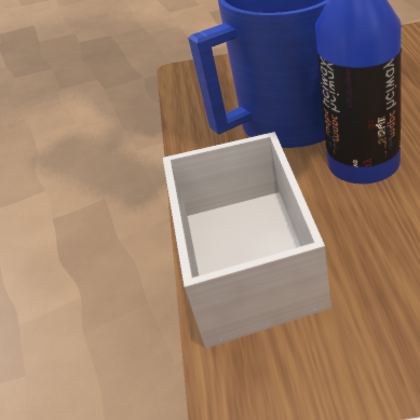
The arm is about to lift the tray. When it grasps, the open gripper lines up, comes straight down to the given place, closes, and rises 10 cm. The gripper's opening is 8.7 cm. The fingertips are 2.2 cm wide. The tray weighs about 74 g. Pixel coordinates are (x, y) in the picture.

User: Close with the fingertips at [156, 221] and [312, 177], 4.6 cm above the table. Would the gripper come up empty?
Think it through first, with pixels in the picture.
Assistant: Way in: clear.
The fingers overlap it by 0.3 cm from their tips.
Width at the pads: 6.7 cm
Once gripped, the pads press on it head-on.
Weight: about 74 g
Center of mass: [244, 235], 0.8 cm horizontally from the middle of where it's gripped
The pads can hold that.
Answer: No
